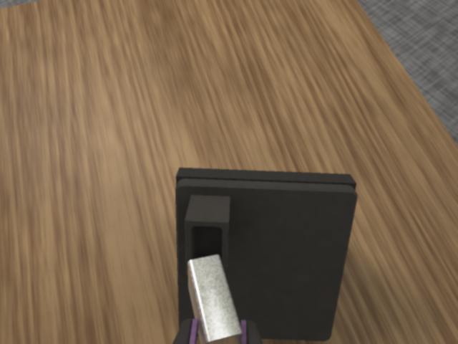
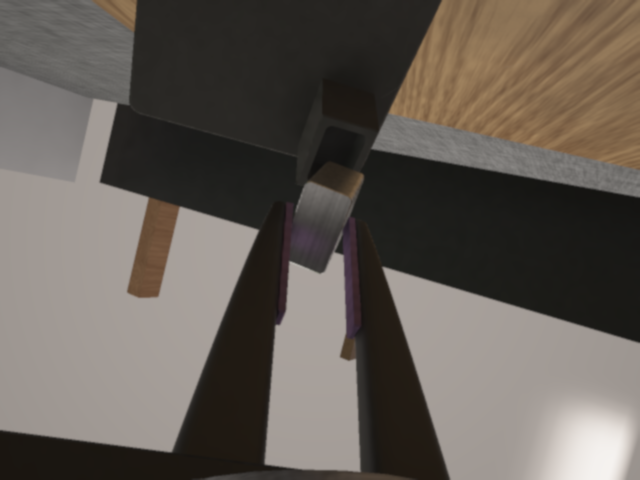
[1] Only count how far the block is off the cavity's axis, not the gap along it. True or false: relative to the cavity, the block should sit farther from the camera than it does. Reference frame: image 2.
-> False
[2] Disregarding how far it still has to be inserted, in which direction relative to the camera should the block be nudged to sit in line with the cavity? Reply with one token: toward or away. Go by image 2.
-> toward
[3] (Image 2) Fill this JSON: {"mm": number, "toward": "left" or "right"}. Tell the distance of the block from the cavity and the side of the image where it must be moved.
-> {"mm": 0.8, "toward": "right"}
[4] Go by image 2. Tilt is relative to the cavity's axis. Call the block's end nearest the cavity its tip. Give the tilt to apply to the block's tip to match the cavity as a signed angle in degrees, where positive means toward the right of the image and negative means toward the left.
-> -9°
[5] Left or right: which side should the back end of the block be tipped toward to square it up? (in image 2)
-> Right
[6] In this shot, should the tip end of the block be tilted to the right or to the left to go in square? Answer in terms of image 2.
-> It should be tilted to the left.
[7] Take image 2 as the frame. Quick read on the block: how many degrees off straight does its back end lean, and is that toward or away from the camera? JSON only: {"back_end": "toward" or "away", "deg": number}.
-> {"back_end": "toward", "deg": 27}
